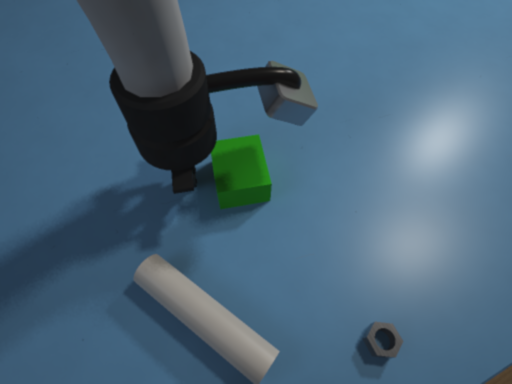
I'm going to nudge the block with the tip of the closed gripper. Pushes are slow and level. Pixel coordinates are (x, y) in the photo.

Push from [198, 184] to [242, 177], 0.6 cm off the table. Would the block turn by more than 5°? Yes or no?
No
